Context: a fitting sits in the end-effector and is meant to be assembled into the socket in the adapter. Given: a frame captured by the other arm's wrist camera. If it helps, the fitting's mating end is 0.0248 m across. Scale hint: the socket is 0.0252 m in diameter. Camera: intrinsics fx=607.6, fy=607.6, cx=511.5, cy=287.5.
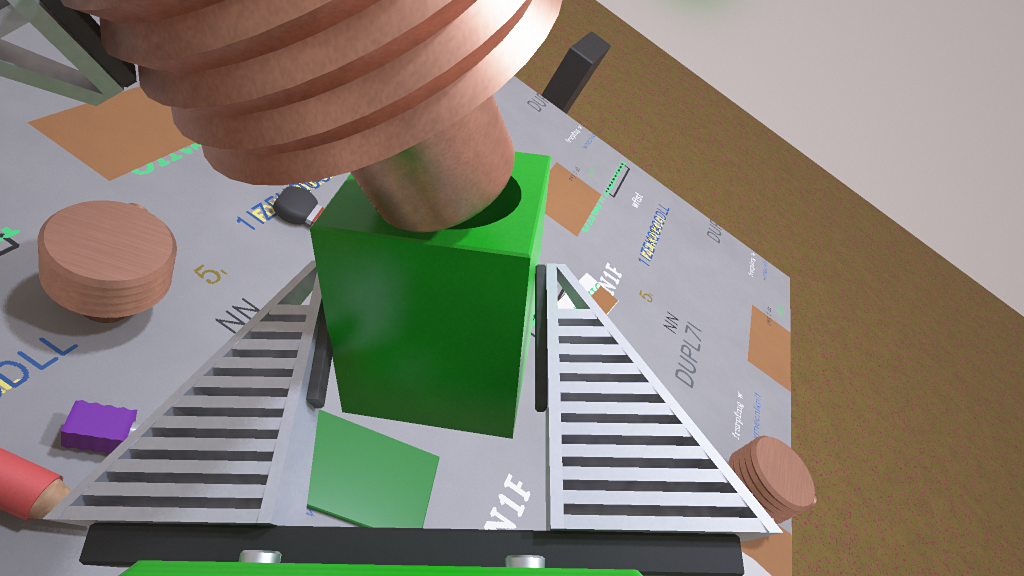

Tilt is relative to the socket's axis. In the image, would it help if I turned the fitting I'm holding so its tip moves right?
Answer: No
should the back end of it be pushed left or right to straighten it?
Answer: right
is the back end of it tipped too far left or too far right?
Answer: left
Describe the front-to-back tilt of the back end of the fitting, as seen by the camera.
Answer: Leaning toward the camera
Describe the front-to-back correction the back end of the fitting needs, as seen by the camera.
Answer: Leaning away from the camera
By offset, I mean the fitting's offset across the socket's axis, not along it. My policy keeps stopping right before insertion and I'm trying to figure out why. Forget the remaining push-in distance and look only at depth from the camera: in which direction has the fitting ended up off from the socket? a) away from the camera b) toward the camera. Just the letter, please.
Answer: b
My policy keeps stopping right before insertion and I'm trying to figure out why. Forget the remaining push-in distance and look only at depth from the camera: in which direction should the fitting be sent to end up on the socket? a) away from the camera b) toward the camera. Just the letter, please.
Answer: a
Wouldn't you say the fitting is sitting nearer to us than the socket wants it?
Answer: Yes
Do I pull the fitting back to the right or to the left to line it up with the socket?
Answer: right
